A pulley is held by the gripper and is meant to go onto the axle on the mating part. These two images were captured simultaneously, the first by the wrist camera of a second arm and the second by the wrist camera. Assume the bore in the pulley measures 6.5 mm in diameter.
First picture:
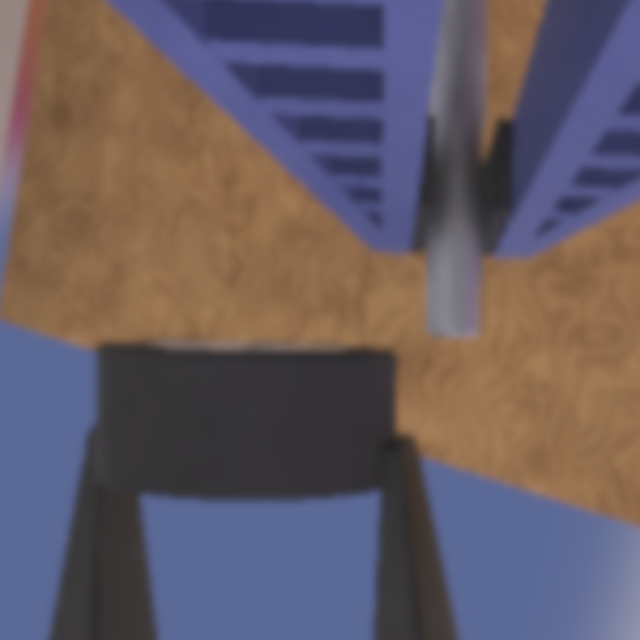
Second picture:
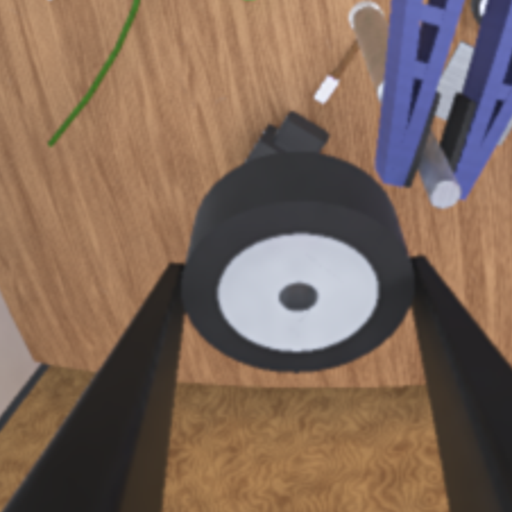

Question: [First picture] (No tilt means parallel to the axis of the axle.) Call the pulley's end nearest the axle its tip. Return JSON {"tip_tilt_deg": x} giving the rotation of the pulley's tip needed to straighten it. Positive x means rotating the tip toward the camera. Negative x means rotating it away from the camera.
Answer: {"tip_tilt_deg": 2}

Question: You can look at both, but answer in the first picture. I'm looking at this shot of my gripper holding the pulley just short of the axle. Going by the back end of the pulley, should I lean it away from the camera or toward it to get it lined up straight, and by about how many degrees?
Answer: Away from the camera, 2°

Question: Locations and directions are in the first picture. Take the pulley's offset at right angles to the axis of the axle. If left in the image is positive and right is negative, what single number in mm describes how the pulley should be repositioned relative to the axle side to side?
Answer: -24.7 mm

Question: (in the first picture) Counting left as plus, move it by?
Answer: -24.7 mm

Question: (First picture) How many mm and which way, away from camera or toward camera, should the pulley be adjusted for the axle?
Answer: 15.1 mm toward the camera.

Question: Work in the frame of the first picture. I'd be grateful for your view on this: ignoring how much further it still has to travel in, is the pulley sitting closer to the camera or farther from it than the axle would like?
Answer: farther
